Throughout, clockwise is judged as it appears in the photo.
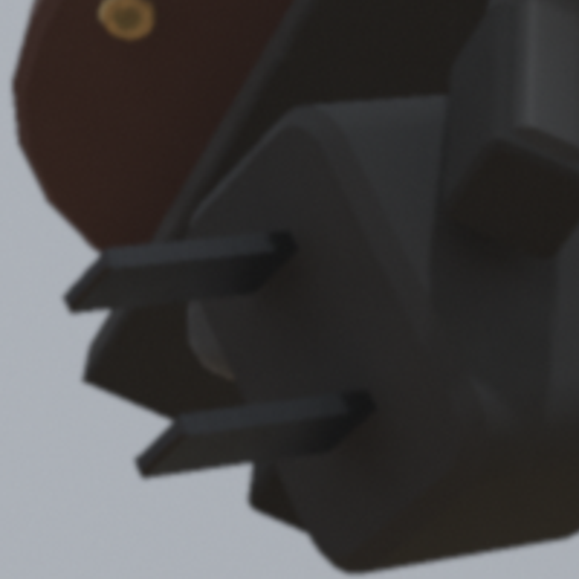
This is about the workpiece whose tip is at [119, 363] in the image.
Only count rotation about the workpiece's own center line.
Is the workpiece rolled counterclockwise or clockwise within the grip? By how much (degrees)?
11° clockwise
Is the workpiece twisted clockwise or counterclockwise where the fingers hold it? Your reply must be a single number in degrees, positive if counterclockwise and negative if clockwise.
-11
